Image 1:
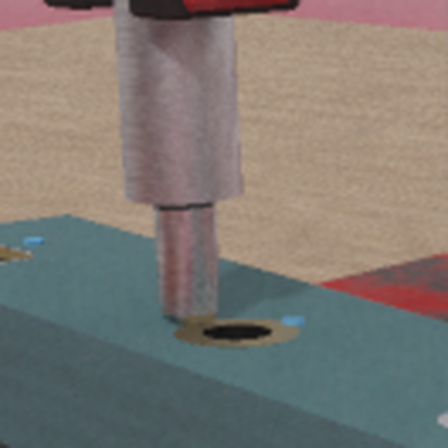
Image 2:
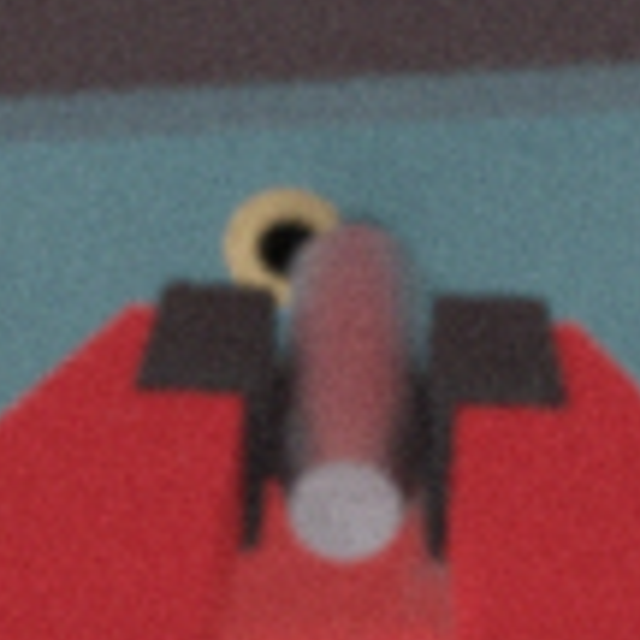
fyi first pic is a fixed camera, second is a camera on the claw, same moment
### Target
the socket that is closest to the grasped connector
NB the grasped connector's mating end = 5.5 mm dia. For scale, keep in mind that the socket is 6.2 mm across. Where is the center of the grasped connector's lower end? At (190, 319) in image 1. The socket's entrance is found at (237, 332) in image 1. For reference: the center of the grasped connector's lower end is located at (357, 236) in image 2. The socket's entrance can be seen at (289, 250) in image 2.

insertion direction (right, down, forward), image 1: [0.01, 0.98, 0.22]
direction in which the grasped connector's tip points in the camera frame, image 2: [0.02, -0.42, 0.91]
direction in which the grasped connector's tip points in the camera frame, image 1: [0.04, 0.98, 0.19]
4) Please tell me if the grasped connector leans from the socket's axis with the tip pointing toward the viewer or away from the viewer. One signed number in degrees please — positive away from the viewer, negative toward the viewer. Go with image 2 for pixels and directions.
1
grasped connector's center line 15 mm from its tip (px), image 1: (181, 150)
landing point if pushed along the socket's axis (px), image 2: (357, 235)
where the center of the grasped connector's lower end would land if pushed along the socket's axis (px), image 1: (190, 322)
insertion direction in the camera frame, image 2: [0.07, -0.43, 0.90]
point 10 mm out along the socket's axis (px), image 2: (277, 296)
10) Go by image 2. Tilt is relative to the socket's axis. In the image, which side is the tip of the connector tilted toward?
Left
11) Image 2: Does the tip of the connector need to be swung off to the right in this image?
Yes.
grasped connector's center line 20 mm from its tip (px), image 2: (353, 333)
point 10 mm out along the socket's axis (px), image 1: (235, 218)
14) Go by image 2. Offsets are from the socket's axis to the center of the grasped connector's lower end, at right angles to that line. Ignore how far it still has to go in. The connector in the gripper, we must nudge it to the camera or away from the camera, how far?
Away from the camera, 2.6 mm.
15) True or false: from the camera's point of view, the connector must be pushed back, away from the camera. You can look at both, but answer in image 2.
True
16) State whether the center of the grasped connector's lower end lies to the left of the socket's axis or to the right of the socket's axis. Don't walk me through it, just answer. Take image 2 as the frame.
right
